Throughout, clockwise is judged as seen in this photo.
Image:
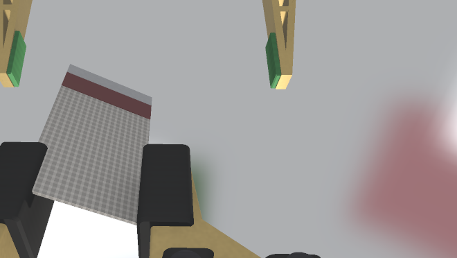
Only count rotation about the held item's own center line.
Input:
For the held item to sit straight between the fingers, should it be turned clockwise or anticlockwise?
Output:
Anticlockwise
